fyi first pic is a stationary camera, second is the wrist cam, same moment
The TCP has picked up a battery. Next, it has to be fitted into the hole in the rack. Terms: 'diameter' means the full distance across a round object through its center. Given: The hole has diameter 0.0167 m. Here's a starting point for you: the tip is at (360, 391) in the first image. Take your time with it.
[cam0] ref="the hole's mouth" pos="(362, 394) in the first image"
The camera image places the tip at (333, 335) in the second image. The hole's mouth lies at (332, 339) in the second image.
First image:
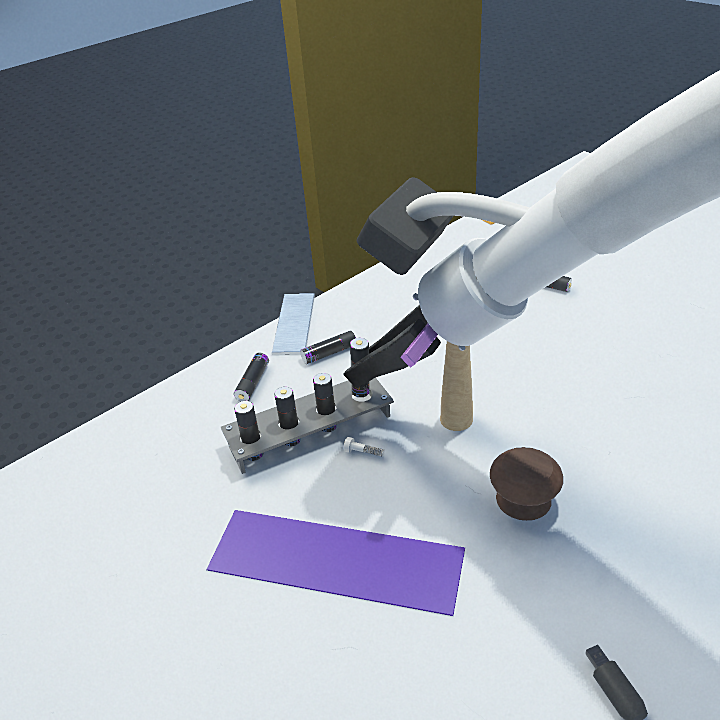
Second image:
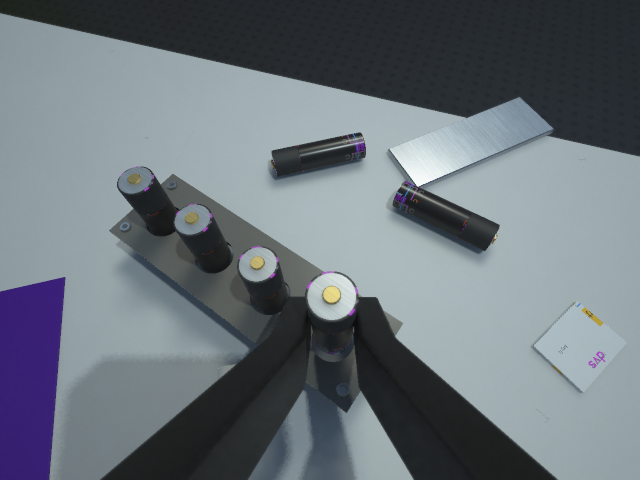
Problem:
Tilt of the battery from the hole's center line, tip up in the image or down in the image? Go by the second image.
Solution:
up

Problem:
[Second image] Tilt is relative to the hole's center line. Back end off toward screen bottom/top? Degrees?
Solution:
Toward screen bottom, 3.3°

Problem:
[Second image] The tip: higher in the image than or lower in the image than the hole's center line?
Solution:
higher

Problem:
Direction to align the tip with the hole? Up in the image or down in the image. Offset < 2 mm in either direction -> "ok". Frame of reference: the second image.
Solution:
ok

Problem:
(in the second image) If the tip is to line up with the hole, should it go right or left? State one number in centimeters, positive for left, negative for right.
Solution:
0.0
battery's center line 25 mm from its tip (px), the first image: (360, 368)
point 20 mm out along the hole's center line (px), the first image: (360, 375)
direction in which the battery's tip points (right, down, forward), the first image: [0.02, 0.75, 0.66]
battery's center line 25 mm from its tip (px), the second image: (332, 319)
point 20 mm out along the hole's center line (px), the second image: (333, 324)
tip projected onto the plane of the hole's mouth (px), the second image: (333, 337)
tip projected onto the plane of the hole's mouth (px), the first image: (360, 394)
